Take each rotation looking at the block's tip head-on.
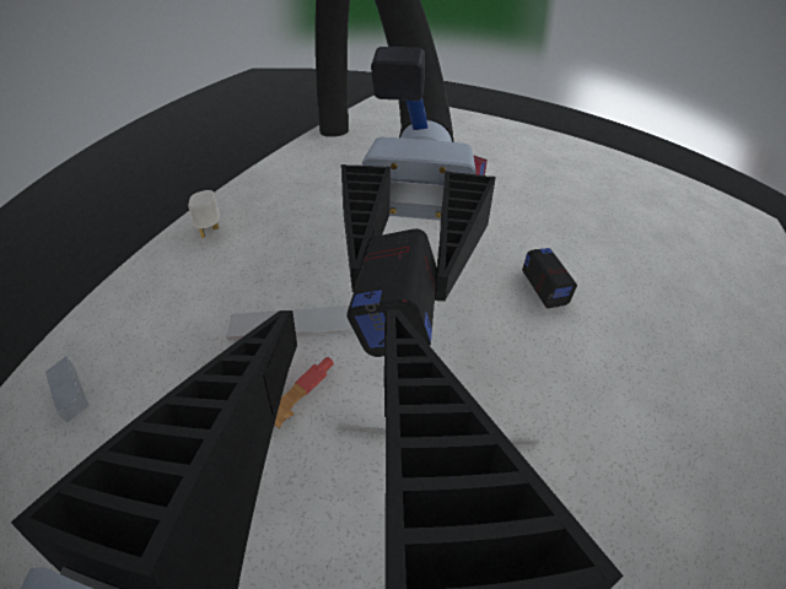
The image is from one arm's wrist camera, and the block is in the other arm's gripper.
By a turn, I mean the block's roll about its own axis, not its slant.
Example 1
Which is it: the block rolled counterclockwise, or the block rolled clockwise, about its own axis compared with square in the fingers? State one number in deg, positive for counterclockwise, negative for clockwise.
19
